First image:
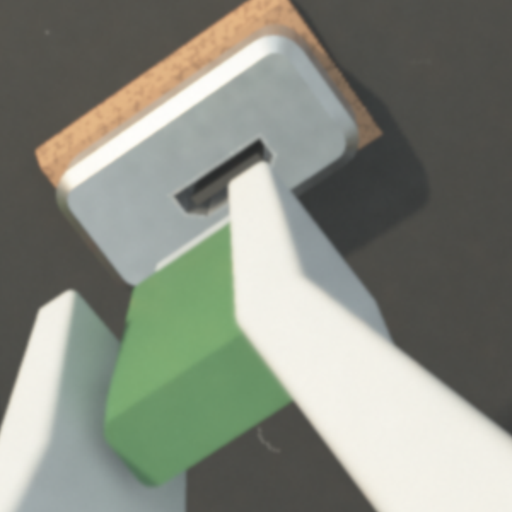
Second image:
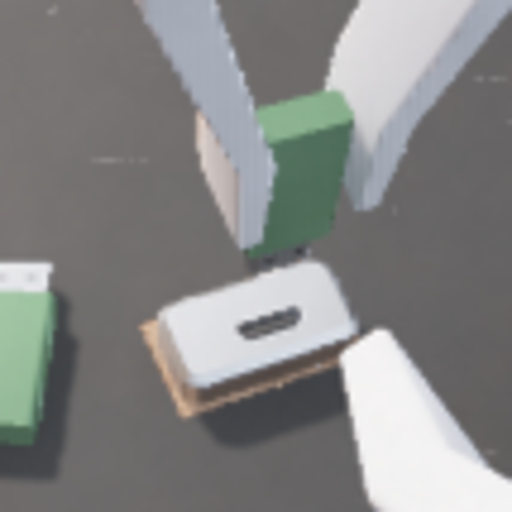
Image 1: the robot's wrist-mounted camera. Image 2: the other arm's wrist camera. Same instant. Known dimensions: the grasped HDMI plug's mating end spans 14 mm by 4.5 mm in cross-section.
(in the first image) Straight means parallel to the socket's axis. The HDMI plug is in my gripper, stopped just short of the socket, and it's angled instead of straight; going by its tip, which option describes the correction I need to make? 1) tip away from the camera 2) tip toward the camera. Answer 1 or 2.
2
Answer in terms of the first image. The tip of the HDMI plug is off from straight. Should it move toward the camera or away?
toward
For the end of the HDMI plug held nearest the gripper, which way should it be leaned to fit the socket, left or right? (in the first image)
left
